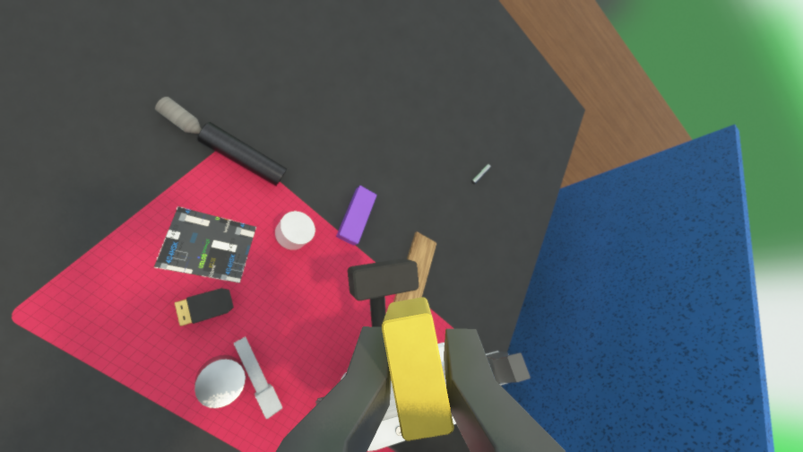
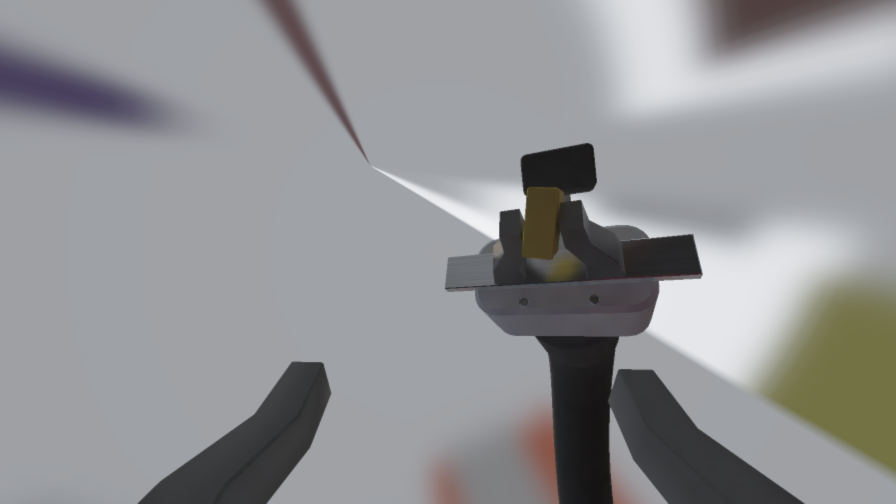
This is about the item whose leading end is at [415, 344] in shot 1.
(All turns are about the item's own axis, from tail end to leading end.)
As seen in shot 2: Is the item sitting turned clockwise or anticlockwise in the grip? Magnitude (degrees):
11° clockwise
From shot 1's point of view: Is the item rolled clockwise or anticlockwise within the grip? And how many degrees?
11° anticlockwise
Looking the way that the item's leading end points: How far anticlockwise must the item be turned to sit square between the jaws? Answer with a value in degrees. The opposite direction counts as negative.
-11
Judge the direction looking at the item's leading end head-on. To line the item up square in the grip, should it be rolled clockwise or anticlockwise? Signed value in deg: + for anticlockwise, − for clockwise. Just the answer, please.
11
